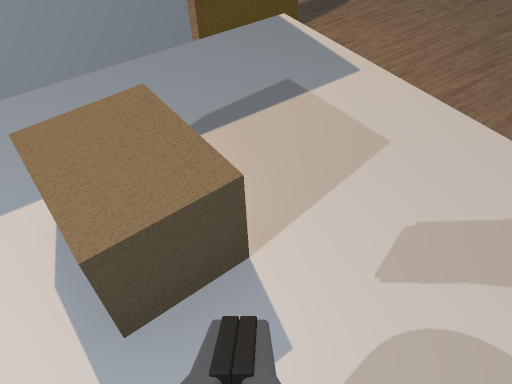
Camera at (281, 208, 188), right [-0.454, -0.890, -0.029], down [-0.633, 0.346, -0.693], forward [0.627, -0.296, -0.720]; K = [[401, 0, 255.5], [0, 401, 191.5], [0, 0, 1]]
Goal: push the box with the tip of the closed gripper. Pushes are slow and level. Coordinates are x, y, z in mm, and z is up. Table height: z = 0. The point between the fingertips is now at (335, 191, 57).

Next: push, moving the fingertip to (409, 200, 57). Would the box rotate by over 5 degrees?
No.

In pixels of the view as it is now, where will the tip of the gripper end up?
(149, 207)

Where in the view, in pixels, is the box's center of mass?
(134, 198)

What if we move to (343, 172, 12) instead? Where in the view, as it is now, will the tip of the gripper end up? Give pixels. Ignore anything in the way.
(276, 350)
